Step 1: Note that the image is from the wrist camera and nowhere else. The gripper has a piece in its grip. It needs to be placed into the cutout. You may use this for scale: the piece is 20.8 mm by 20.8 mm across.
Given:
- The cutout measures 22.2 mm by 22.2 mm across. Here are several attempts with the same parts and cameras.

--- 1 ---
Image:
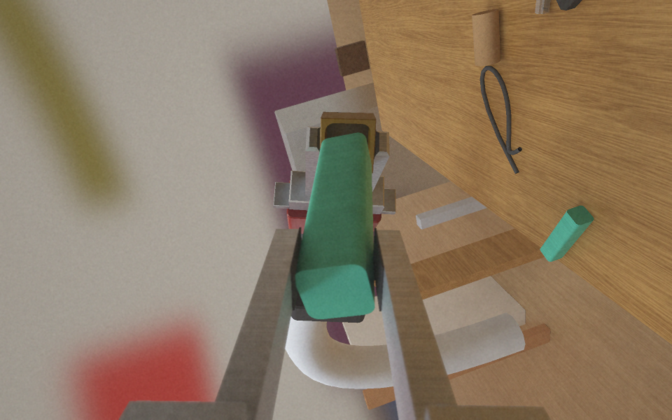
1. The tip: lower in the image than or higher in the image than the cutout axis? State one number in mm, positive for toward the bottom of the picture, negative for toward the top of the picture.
1.8

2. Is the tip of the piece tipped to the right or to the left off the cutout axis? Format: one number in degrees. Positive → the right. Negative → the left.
2

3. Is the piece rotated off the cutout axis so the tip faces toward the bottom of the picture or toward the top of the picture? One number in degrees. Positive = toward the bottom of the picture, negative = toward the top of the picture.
-15

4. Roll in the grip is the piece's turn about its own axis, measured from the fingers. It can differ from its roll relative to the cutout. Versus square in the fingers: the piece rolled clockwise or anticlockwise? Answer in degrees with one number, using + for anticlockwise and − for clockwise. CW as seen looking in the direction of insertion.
14

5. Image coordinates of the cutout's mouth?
(347, 146)

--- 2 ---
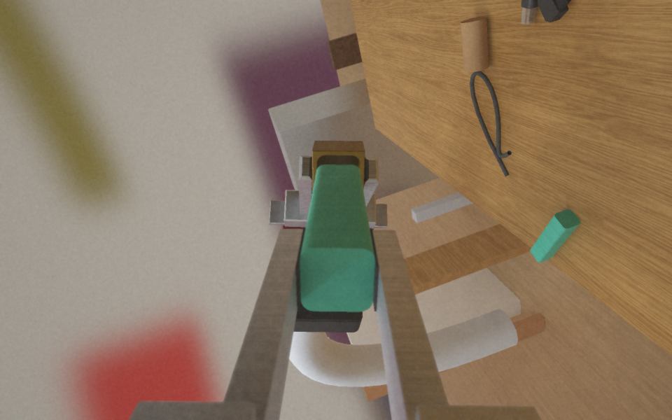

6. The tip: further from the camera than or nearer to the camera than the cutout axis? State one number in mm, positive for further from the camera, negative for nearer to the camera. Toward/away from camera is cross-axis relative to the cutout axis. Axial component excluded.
0.0

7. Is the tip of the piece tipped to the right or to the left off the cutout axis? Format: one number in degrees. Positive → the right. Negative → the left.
0

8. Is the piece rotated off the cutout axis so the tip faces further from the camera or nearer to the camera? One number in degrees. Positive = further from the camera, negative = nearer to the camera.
0

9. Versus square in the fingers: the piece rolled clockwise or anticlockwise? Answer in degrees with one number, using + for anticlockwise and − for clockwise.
0

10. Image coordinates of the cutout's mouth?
(338, 176)
